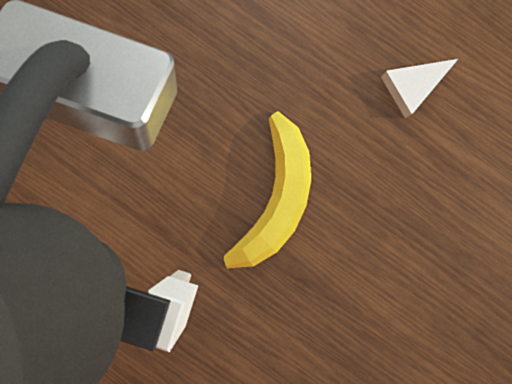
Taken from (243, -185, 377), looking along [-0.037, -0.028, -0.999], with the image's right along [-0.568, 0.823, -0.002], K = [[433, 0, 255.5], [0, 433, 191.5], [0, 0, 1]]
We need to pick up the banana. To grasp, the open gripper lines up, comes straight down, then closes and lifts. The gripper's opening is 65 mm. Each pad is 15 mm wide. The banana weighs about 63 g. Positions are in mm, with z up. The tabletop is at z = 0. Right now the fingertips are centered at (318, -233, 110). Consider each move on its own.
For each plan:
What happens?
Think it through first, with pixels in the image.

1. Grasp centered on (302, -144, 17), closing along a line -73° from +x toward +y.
Open fingertips: (219, 286) and (294, 310)
Their height above the table: 17 mm
Way in: clear.
Between the pads: nothing. They close 16 mm to the side of it.
Answer: The fingers miss it, and close on air.

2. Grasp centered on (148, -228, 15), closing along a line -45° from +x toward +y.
Open fingertips: (240, 96) and (316, 83)
Their height above the table: 15 mm
Way in: clear.
Between the pads: nothing. They close 19 mm to the side of it.
Answer: The fingers miss it, and close on air.

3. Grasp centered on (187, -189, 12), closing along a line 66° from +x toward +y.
Open fingertips: (269, 122) and (310, 186)
Their height above the table: 12 mm
Way in: a finger hits the banana at (303, 192).
Answer: A finger hits the banana on the way in.

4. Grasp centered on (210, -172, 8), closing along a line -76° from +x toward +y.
Open fingertips: (256, 175) and (327, 201)
Their height above the table: 8 mm
Way in: clear.
The fingers overlap it by 18 mm from their tips.
Width at the pads: 32 mm
Once gripped, the pads press on it head-on.
Weight: about 63 g
Center of mass: (279, 197), 13 mm horizontally from the middle of where it's gripped
The pads can hold that.
Answer: It's held firmly, and lifts cleanly.

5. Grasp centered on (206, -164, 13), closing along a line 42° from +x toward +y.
Open fingertips: (297, 151) and (307, 227)
Their height above the table: 13 mm
Way in: a finger hits the banana at (300, 148).
Answer: A finger hits the banana on the way in.
